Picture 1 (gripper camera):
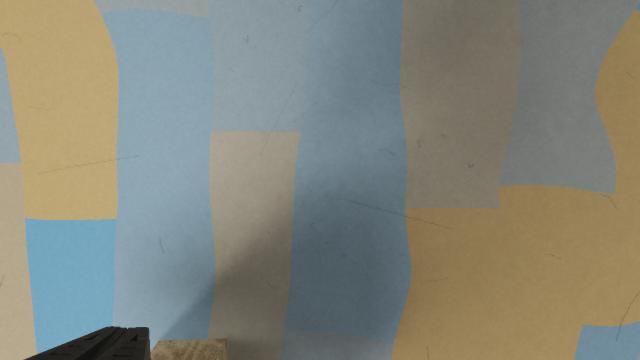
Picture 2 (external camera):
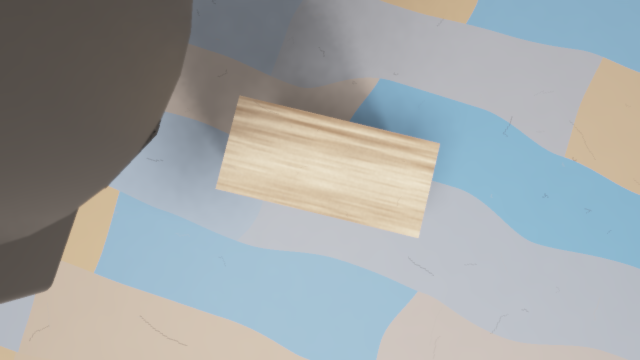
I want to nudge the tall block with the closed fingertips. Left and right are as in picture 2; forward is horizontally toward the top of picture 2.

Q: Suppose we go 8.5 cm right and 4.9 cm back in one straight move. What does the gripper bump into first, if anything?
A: The tall block
